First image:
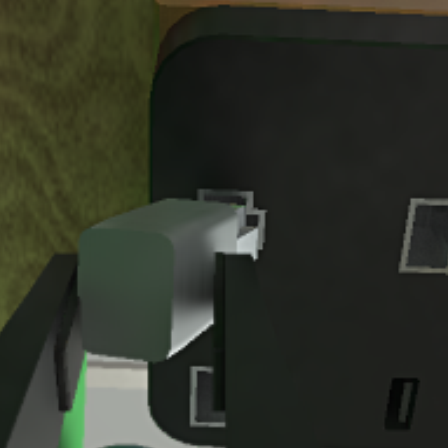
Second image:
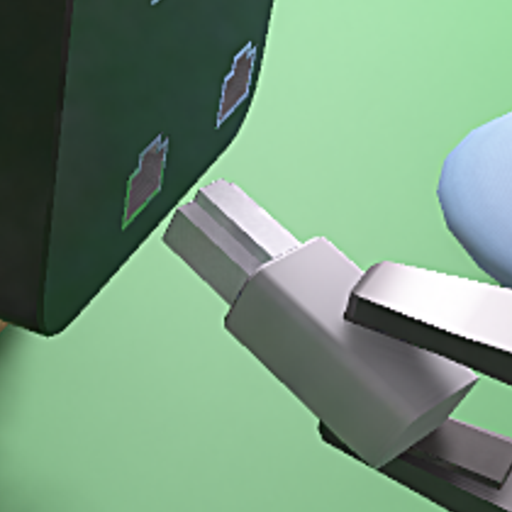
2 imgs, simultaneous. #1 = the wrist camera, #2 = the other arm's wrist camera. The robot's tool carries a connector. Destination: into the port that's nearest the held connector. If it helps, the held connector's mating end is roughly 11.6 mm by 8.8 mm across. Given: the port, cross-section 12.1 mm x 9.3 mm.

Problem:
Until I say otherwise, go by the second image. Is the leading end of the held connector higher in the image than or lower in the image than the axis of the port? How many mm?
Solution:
1.5 mm lower

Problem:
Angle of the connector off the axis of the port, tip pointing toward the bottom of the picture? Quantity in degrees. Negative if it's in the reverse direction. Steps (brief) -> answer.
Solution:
Tip at (196, 210)
30 mm back along its center line: (351, 354)
If it were straight, that would be at (407, 275)
The difference has a component of 91.5 px toward the bottom of the picture
At about 7.52 px/mm, that's 91.5 / 7.52 = 12.2 mm
Its tail end leans asin(12.2 / 30) = 24° that way, so its tip points toward the top of the picture
Final answer: -24

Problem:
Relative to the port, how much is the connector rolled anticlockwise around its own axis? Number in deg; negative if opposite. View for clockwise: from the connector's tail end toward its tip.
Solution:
3

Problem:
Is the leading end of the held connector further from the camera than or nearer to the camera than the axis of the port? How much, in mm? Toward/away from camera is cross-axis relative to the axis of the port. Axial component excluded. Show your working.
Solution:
The second image: tip at (196, 210), port at (145, 183)
The first image: tip at (224, 239), port at (223, 227)
Let g be the gap along the axis, d the offset away from the second image's camera, and s the offset downward in the second image
s ≈ 1.5 mm
In the second image it looks 8.0 mm out along the axis: 0.96 g + 0.29 d = 8.0
In the first image it looks 1.9 mm out along the axis: 0.47 g + 0.73 d - 0.5 s = 1.9
Solving: g = 9.0 mm, d = -2.2 mm
Final answer: 2.2 mm nearer

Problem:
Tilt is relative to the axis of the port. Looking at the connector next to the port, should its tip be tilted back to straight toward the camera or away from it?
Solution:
Its tip should be tilted back toward the camera.

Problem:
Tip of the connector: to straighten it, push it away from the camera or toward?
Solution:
Toward

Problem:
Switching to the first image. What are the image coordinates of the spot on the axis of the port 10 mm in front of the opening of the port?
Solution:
(223, 257)

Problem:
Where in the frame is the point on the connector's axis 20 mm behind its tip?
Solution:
(185, 261)

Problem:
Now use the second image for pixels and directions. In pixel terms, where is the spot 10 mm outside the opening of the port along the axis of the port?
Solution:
(209, 202)

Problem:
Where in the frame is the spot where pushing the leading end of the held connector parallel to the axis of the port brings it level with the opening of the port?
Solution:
(137, 191)

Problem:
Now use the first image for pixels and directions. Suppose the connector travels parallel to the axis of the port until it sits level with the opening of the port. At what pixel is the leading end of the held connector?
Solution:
(224, 213)

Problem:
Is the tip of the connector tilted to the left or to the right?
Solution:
The tip is tilted to the right.

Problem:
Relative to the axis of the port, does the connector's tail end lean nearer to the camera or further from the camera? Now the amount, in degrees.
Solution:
20° nearer
